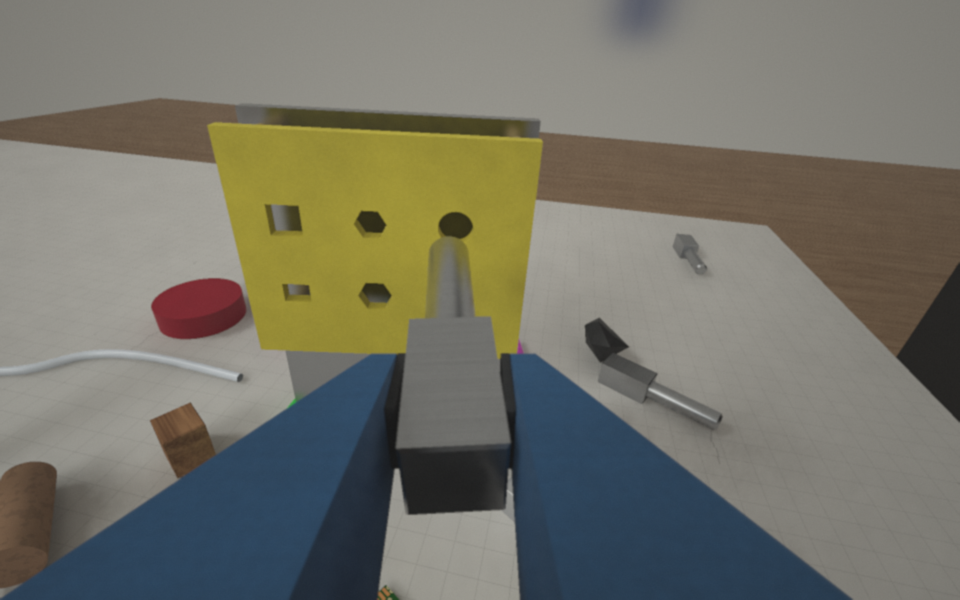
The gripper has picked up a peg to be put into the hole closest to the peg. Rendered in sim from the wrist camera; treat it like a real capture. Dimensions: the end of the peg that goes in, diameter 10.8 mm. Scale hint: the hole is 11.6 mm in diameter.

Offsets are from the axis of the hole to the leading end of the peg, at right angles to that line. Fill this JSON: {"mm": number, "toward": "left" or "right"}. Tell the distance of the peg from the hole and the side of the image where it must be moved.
{"mm": 1, "toward": "right"}

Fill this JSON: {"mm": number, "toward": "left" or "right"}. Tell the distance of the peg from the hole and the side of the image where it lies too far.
{"mm": 1, "toward": "left"}

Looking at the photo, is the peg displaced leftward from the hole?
Yes

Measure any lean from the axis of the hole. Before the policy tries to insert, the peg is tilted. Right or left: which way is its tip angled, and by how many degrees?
Left, 3.7 degrees

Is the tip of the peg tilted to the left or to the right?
The tip is tilted to the left.

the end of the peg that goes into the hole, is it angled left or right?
left

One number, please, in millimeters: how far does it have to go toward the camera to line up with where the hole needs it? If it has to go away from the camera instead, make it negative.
-4 mm

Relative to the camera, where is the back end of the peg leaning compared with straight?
Away from the camera
